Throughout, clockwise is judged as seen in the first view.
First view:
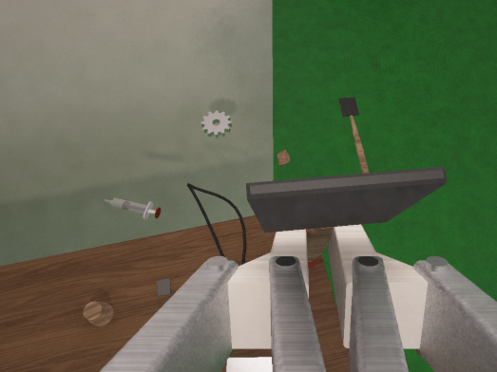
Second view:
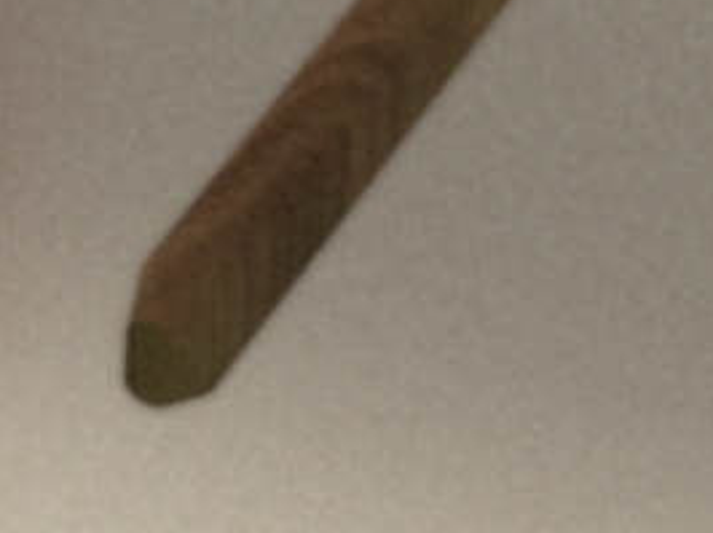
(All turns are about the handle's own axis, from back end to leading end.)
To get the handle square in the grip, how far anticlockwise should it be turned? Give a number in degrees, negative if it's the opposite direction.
-5.1

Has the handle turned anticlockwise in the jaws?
yes

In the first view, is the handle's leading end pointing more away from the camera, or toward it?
away
